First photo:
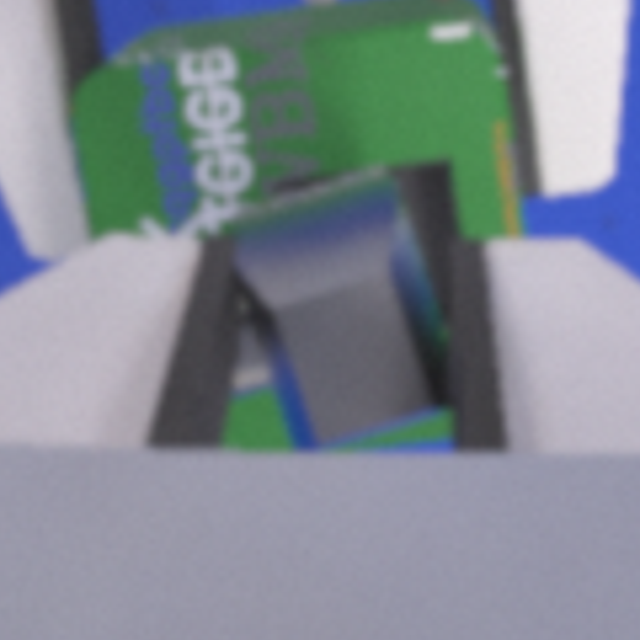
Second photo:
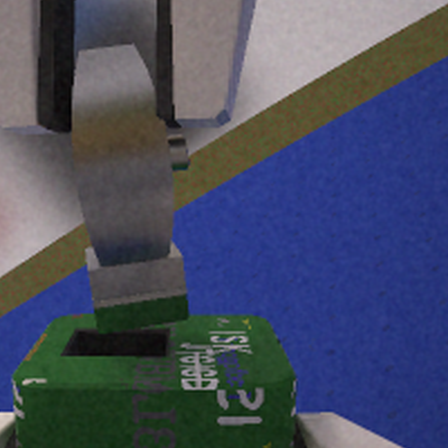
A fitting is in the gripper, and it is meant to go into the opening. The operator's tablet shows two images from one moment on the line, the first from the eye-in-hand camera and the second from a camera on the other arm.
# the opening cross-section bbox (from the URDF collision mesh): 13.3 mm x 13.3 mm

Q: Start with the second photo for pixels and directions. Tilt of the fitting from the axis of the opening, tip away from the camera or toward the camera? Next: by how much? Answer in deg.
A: away, 6°
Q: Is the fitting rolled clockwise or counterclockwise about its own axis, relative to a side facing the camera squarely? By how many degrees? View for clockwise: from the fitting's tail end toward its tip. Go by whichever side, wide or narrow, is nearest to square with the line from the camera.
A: counterclockwise, 3°
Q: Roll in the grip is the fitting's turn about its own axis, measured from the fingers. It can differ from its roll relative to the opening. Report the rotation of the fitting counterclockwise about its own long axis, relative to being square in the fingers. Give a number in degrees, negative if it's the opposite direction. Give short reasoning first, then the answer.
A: Across its tip, its midline runs from [98, 319] to [180, 306]
Square in the fingers, that would run from [99, 315] to [180, 311]
So it's rolled about 18° counterclockwise
So: +18
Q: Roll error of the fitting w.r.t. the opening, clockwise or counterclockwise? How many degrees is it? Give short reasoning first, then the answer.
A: Across its tip, its midline runs from [98, 319] to [180, 306]
Matched to the opening, that would run from [98, 317] to [180, 308]
So it's rolled about 9° counterclockwise
So: counterclockwise, 9°
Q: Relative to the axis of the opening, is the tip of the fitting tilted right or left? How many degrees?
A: right, 7°
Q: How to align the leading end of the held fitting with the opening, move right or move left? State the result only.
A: left
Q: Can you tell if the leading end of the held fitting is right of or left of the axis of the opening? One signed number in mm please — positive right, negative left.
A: +2.9
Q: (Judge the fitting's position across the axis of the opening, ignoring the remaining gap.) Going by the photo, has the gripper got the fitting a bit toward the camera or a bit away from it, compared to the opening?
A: A bit toward the camera, 1.5 mm.
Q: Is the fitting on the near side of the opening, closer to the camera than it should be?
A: Yes
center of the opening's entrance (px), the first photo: [375, 255]
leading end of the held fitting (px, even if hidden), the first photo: [331, 260]
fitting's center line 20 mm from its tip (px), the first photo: [342, 308]
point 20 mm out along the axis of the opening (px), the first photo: [365, 336]
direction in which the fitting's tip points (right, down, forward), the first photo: [-0.06, 0.03, 1.00]
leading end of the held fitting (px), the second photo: [139, 313]
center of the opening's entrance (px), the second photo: [118, 341]
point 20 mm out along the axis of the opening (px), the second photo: [116, 196]
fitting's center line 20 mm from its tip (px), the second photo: [119, 166]
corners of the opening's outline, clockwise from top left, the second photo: [78, 329], [167, 329], [165, 355], [63, 355]
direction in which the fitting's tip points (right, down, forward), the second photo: [0.11, 0.95, 0.31]
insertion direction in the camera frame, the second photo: [0.00, 0.98, 0.20]
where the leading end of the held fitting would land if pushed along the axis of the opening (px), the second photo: [139, 344]
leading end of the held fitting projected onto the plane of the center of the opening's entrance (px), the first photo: [334, 244]
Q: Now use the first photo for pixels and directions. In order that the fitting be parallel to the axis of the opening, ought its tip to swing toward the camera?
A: yes
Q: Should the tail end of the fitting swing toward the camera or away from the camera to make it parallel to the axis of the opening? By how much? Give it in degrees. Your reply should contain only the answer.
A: away, 8°
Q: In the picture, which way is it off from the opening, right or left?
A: left
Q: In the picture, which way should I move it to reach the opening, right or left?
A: right
